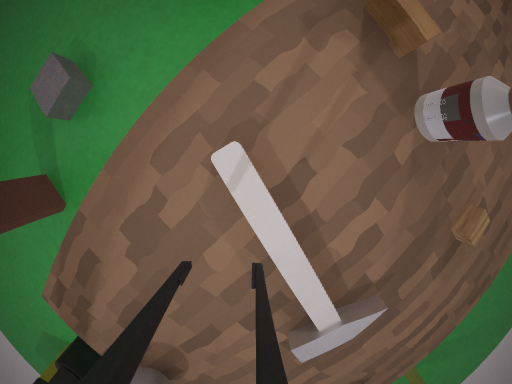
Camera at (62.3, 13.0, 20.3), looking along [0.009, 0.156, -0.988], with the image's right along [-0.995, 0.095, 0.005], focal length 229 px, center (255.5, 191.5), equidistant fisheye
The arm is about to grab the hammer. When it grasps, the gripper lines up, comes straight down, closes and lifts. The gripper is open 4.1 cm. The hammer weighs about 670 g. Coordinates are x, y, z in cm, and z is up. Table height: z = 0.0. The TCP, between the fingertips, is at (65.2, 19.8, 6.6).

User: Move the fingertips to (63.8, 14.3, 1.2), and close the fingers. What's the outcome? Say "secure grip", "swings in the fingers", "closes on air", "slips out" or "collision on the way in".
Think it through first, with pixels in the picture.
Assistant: Open fingertips: (214, 173) and (263, 173)
Their height above the table: 1.2 cm
Way in: clear.
The fingers overlap it by 1.0 cm from their tips.
Width at the pads: 3.2 cm
Once gripped, the pads press on it about 30° from head-on.
Weight: about 670 g
Center of mass: (326, 324), 18.8 cm horizontally from the middle of where it's gripped
That's more twist than the pads can resist.
Answer: swings in the fingers

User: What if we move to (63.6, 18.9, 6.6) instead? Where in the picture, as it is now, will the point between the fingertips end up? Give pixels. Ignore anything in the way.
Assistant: (244, 250)

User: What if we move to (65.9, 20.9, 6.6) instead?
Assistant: (214, 279)
